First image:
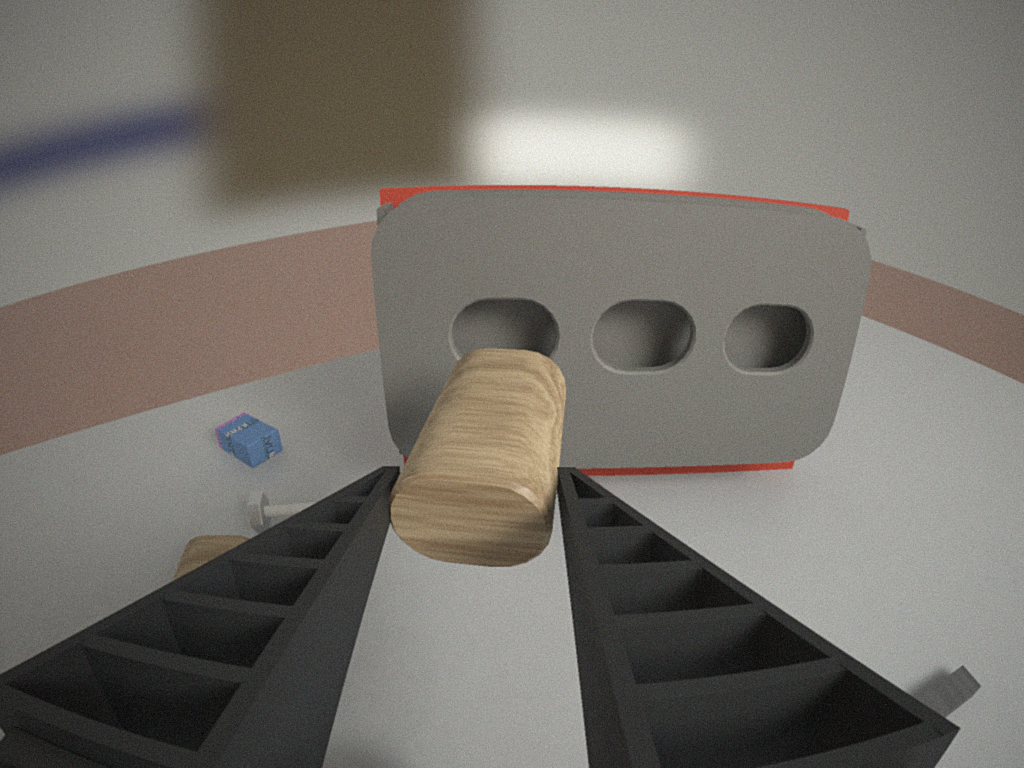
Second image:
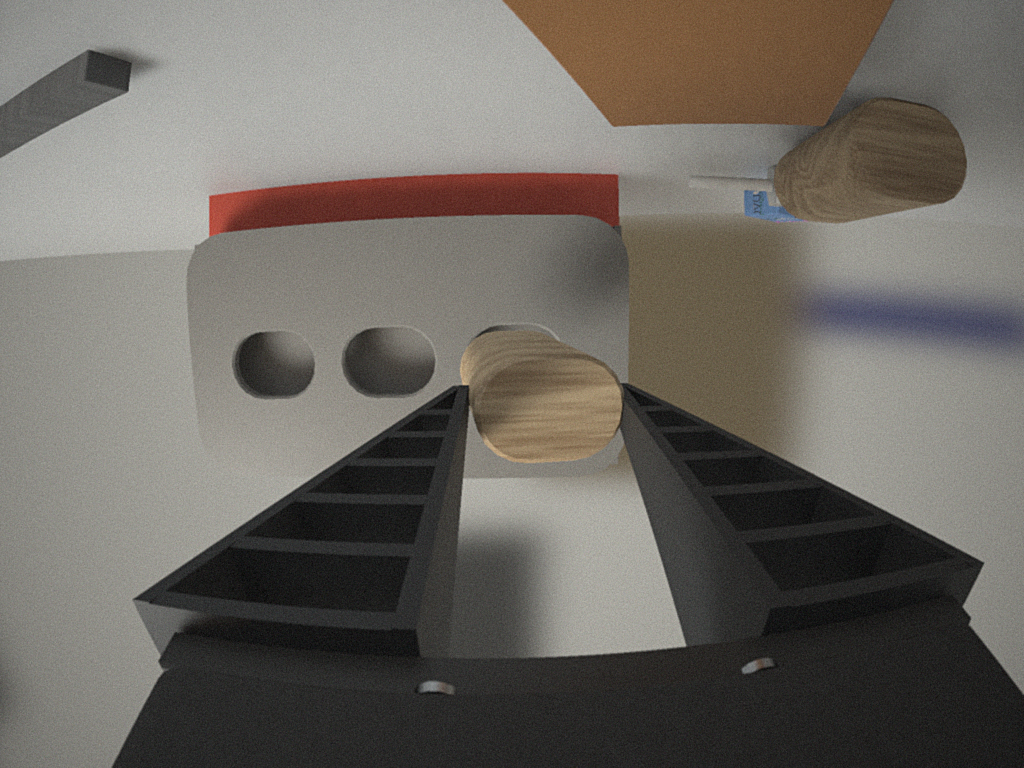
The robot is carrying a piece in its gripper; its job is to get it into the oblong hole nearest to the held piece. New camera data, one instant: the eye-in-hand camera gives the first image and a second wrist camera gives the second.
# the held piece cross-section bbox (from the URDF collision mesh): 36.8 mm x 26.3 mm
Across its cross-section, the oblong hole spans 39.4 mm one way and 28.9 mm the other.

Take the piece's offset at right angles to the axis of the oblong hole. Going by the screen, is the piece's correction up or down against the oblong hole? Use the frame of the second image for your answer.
The correction is down on the screen.
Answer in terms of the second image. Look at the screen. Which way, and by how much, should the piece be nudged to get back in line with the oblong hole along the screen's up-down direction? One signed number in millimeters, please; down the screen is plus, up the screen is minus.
+2.1 mm
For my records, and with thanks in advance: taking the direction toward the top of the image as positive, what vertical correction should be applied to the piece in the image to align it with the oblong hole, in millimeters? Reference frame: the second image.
-2.1 mm
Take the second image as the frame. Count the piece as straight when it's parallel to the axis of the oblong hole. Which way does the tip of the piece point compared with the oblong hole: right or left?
Left
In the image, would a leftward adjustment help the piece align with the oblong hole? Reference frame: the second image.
No
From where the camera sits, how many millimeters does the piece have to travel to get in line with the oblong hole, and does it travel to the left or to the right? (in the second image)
1.6 mm, to the right
